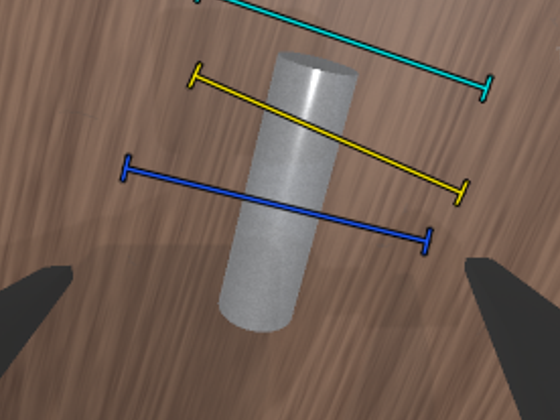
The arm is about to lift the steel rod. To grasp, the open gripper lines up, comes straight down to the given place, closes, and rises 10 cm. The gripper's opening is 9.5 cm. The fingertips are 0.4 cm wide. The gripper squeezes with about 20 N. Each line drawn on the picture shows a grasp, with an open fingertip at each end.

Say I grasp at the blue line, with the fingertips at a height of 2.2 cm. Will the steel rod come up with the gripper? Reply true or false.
false
